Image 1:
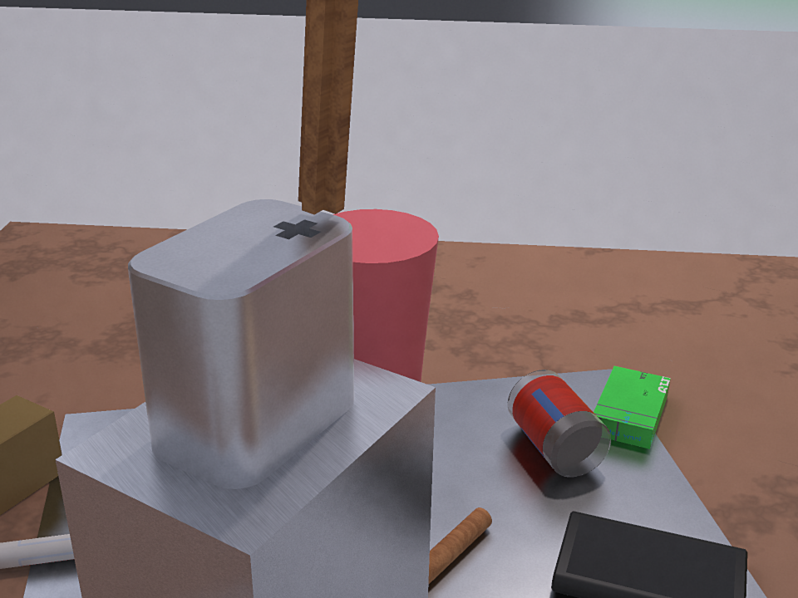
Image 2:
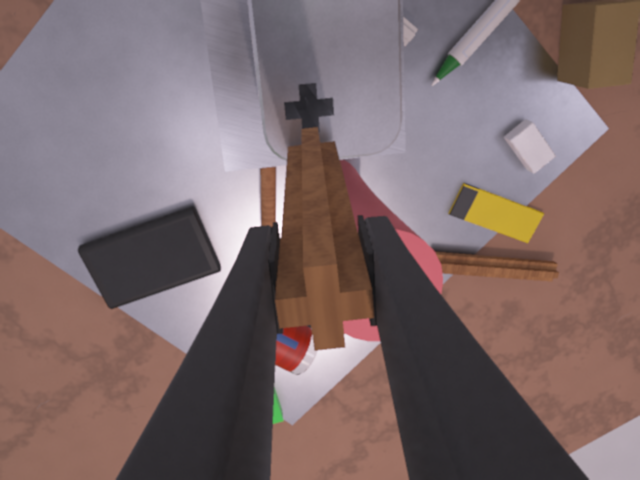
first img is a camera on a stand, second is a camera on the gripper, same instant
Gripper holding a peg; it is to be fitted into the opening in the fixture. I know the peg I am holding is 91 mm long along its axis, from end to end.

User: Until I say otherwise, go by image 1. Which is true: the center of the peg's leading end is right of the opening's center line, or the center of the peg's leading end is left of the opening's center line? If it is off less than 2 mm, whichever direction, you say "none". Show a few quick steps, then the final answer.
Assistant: Tip at (321, 205), opening at (296, 229)
Gap along the axis ≈ 3.9 mm
Pushed straight in, it lands at (321, 216)
Its miss has a component of 24.9 px right
Scale that way ≈ 3.31 px/mm
Offset = 24.9 / 3.31 = 7.5 mm
So: Right
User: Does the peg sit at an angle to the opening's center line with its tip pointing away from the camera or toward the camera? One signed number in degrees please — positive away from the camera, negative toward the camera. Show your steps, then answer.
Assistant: If it were straight, the peg would be seen about 68° from end-on
It's seen about 65° from end-on
Its rear end leans 68 - 65 = 3° toward the camera, so its tip points away from the camera
So: 3
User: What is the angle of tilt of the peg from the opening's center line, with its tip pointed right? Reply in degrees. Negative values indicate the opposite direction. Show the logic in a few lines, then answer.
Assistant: Tip at (321, 205)
50 mm back along its center line: (329, 43)
If it were straight, that would be at (316, 40)
The difference has a component of 13.1 px right
At about 3.57 px/mm, that's 13.1 / 3.57 = 3.7 mm
Its rear end leans asin(3.7 / 50) = 4° that way, so its tip points left
So: -4
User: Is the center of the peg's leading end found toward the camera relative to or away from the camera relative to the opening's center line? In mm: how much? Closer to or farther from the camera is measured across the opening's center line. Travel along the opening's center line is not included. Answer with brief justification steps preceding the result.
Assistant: Tip at (321, 205), opening at (296, 229)
Gap along the axis ≈ 3.9 mm
Pushed straight in, it lands at (321, 216)
Its miss has a component of 11.8 px away from the camera
Scale that way ≈ 1.31 px/mm
Offset = 11.8 / 1.31 = 9.0 mm
So: Away, 9.0 mm
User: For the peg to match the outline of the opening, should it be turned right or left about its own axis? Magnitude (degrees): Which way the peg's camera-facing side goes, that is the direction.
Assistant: Left, 2 degrees
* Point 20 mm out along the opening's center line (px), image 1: (294, 166)
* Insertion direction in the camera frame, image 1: [-0.01, 0.88, 0.47]
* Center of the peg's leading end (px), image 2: (312, 151)
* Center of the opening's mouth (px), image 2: (309, 108)
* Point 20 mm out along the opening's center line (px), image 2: (317, 121)
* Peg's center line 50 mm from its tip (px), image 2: (317, 210)
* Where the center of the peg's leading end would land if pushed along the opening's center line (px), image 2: (311, 148)
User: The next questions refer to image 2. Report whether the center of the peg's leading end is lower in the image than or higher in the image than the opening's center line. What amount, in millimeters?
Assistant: Lower, 11.7 mm
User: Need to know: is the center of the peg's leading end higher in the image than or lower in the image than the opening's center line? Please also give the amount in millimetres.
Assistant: Lower, 11.7 mm
